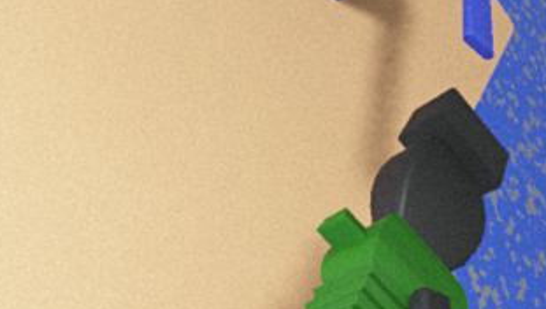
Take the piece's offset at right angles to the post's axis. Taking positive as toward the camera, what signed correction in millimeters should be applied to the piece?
-2 mm
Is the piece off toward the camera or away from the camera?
toward the camera
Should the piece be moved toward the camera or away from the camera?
away from the camera
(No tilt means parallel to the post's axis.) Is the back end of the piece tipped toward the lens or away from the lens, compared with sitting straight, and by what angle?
Toward the lens, 22°
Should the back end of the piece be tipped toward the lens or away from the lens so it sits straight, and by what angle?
Away from the lens, 22°
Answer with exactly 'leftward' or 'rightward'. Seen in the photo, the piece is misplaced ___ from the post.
leftward
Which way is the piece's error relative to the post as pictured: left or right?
Left
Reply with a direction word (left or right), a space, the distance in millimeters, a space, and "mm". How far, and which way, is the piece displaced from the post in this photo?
left 5 mm
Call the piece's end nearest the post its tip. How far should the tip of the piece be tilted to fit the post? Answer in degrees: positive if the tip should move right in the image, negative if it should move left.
-13°
